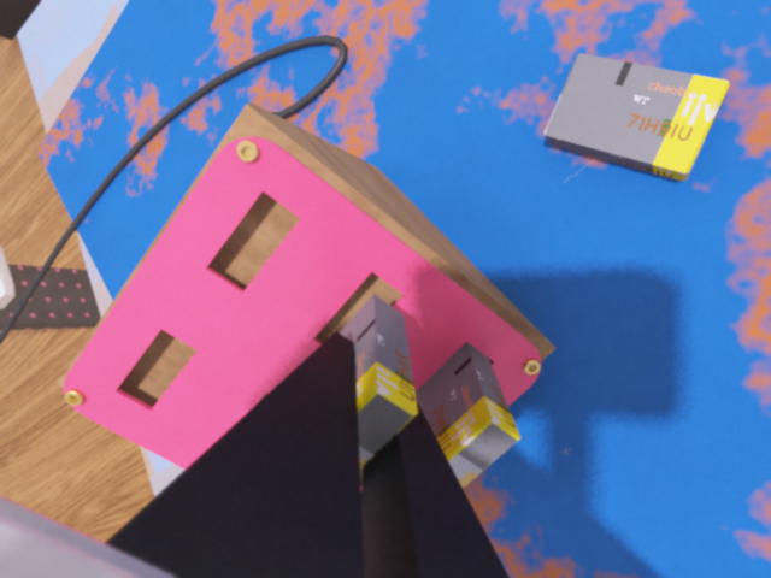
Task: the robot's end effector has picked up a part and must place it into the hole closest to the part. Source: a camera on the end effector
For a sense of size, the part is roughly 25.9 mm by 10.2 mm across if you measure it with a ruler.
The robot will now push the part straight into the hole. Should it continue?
Yes. It's lined up and straight, so slide it straight in.
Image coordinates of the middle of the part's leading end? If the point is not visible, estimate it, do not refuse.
(358, 336)
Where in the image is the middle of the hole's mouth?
(358, 317)
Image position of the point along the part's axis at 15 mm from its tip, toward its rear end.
(357, 367)
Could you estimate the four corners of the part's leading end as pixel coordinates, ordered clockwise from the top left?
(374, 295), (399, 314), (343, 374), (318, 358)
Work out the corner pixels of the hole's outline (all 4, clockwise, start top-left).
(371, 271), (404, 295), (345, 360), (312, 339)
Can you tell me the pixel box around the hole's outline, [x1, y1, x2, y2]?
[312, 271, 404, 360]
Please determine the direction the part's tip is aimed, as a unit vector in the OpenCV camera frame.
[-0.03, -0.41, 0.91]
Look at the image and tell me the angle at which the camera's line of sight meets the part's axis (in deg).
30°
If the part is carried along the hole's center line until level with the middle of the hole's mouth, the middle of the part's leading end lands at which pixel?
(359, 319)
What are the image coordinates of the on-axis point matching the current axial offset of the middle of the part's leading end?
(357, 335)
